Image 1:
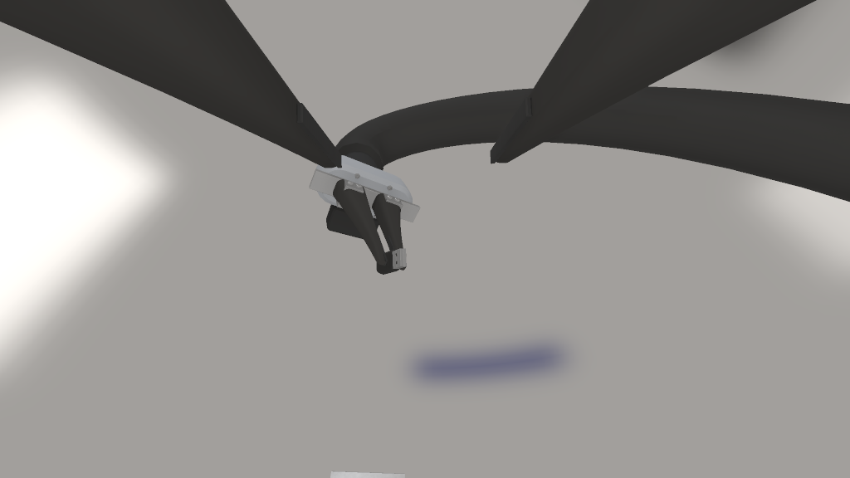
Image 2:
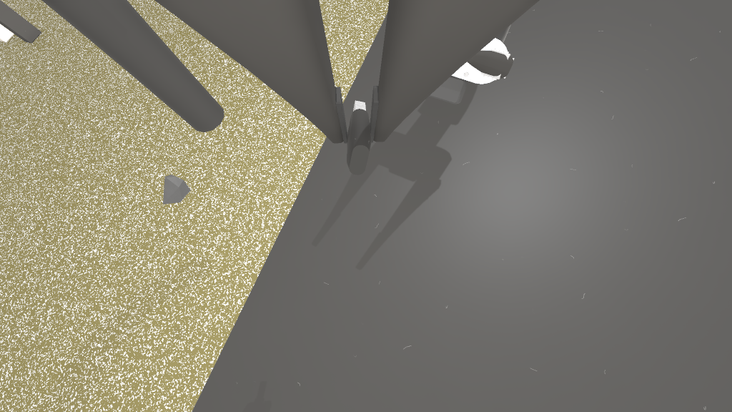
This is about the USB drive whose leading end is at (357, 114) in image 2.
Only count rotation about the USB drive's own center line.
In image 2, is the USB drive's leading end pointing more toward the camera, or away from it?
Away
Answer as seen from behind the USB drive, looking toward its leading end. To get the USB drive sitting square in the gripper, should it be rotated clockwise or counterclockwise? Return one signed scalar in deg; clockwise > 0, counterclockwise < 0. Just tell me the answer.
-12
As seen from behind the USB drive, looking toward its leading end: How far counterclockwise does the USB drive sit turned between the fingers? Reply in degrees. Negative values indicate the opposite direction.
-12
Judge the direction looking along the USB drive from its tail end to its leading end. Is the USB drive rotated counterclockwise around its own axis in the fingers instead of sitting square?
No
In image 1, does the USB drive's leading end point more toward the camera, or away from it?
Toward
